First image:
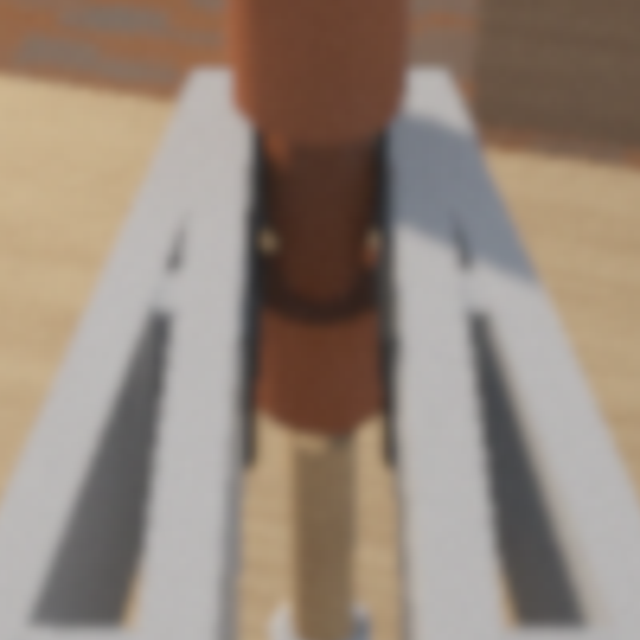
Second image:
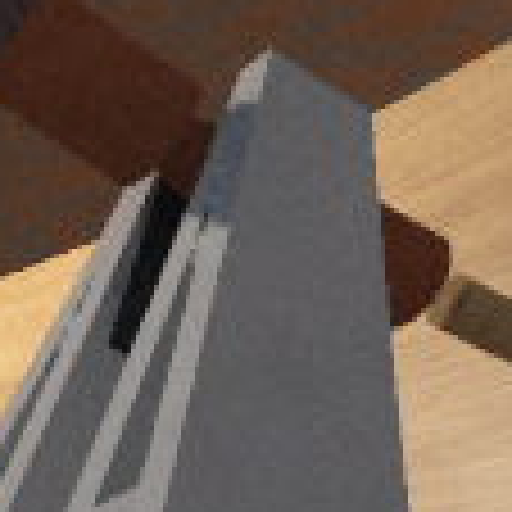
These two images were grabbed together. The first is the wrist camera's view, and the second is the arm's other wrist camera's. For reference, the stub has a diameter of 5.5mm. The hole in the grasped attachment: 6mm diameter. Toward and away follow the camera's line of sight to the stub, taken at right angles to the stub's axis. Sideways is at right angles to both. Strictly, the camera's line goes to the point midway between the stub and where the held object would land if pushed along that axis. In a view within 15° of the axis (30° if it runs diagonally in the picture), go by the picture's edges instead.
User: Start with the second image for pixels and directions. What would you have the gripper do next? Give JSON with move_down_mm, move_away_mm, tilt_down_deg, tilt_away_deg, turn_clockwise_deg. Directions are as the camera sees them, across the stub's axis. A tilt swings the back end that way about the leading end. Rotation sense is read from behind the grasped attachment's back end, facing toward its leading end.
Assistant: {"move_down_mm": -0.1, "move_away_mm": -0.1, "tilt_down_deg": 0, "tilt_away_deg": 0, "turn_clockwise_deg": 0}
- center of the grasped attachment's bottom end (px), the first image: (321, 391)
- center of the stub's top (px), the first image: (322, 424)
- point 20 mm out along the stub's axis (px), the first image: (322, 211)
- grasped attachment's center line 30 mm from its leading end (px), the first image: (318, 38)
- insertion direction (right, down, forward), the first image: [0.00, 0.85, 0.53]
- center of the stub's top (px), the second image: (447, 299)
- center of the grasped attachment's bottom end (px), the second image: (415, 283)
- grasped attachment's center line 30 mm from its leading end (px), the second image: (118, 106)
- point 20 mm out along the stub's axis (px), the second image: (255, 191)
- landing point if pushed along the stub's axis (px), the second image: (446, 300)
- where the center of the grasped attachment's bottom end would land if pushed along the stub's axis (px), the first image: (321, 424)
